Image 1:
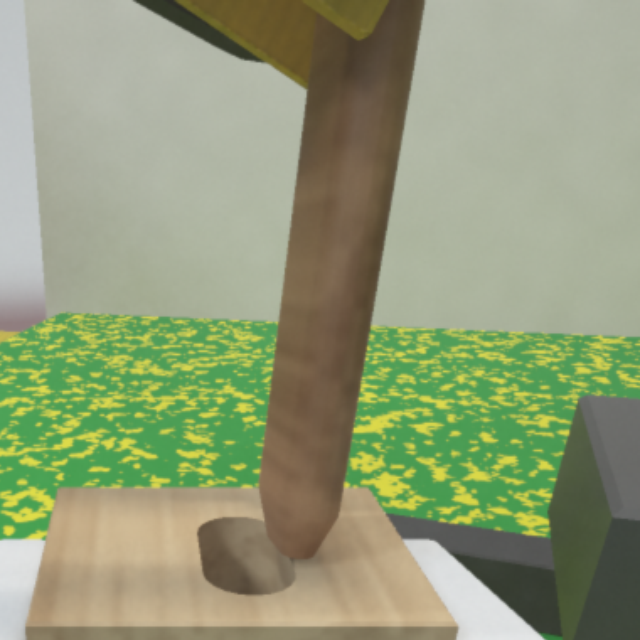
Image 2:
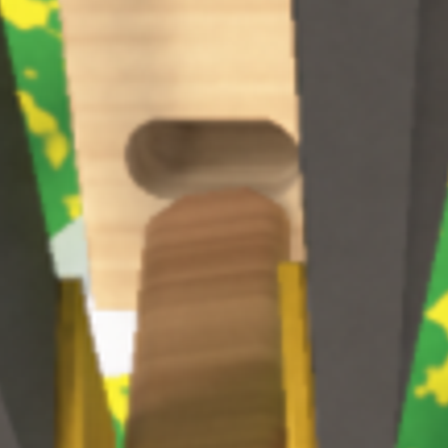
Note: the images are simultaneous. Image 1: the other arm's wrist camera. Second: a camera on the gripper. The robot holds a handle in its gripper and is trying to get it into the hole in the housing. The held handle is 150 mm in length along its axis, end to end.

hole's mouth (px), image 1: [243, 552]
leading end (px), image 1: [289, 545]
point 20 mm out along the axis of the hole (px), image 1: [262, 307]
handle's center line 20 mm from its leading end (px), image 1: [325, 295]
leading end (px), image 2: [217, 205]
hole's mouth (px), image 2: [212, 159]
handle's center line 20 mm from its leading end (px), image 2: [212, 333]
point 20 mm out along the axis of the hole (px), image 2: [170, 270]
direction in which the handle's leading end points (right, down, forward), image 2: [-0.01, -0.55, 0.83]
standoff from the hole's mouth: 1 mm
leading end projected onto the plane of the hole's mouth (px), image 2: [218, 202]
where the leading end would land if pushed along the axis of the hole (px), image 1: [289, 551]

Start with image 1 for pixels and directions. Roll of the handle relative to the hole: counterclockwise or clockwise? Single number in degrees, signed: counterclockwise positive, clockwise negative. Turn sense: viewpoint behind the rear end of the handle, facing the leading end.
5

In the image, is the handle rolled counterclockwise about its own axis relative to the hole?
yes

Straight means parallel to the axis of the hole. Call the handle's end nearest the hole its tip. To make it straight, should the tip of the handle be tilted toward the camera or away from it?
The tip should be tilted 8° away from the camera.

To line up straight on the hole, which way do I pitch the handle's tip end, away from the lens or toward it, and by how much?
Away from the lens, 8°

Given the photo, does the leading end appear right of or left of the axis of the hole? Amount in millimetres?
4 mm right

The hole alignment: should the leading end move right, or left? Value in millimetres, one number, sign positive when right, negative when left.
-4

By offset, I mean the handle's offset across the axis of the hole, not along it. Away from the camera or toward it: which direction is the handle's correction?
Toward the camera.

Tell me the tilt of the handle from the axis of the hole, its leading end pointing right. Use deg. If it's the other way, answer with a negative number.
-2

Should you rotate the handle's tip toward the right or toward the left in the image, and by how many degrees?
Toward the right, 2°
